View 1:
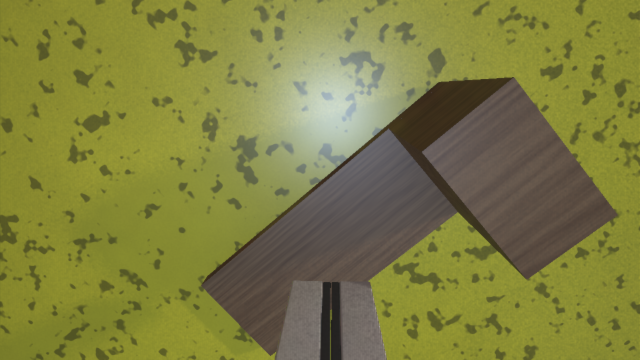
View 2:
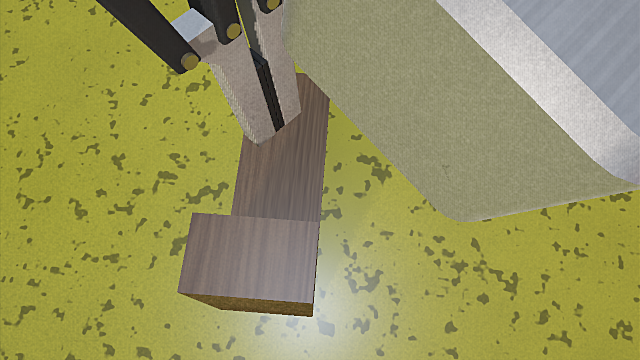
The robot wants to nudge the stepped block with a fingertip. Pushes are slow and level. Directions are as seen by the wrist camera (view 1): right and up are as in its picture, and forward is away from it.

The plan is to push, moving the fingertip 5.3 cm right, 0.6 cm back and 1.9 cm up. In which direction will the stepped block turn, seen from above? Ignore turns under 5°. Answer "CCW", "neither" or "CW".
CCW

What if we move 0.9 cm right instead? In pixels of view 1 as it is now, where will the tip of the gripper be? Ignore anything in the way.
(359, 294)

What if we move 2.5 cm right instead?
(412, 294)
